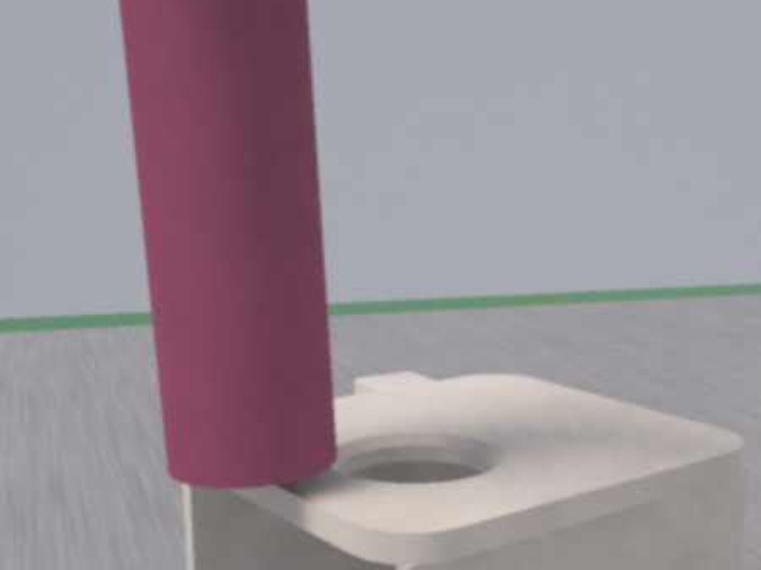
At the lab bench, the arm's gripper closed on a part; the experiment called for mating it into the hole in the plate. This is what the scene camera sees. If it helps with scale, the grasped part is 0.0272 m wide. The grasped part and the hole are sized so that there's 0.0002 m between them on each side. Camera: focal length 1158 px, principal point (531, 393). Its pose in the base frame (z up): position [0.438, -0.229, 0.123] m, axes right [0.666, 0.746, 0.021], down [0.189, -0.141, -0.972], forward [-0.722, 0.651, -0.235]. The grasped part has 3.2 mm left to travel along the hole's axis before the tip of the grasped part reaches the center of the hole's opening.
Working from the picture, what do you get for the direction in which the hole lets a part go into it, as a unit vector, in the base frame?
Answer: [0.00, 0.00, -1.00]

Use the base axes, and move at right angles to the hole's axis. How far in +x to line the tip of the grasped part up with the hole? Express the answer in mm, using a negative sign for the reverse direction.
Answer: +4.9

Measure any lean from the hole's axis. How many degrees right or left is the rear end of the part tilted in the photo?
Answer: 3° left.

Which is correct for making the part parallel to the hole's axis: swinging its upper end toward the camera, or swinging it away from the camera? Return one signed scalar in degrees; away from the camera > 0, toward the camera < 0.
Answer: 0

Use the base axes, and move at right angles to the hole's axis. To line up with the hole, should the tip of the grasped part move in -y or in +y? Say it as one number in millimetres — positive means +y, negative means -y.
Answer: +29.3

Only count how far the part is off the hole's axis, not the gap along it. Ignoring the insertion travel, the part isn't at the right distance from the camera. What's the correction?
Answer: Move it farther from the camera.

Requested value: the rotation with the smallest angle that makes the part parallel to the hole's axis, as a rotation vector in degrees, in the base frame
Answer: [-2, 1, 0]

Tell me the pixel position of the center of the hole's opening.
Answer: (416, 456)

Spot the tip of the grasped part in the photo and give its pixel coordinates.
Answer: (253, 462)

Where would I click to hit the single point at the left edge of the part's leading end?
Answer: (168, 468)

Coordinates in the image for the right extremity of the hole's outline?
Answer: (492, 454)

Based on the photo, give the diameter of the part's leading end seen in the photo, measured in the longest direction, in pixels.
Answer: 170 px

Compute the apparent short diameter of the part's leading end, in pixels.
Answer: 47 px

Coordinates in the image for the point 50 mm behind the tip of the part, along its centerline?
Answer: (227, 151)

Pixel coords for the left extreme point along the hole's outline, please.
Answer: (338, 458)

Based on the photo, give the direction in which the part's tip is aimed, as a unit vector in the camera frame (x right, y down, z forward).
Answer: [0.02, 0.97, 0.24]

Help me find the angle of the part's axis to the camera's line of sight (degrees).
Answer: 73°

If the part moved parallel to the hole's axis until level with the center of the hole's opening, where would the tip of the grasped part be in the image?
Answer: (254, 480)
